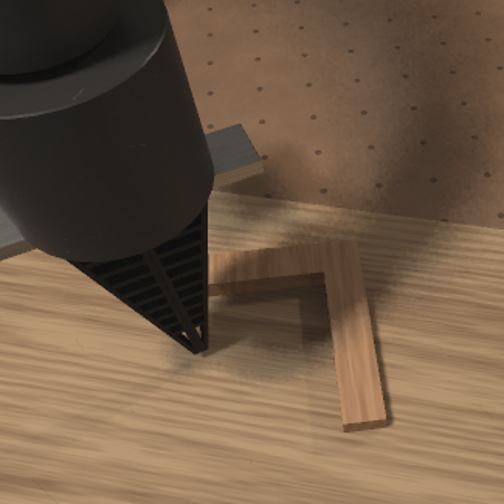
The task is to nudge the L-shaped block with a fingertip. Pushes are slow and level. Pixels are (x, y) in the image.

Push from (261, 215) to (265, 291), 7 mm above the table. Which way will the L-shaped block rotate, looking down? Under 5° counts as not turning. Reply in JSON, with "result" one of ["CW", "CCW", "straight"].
{"result": "CCW"}
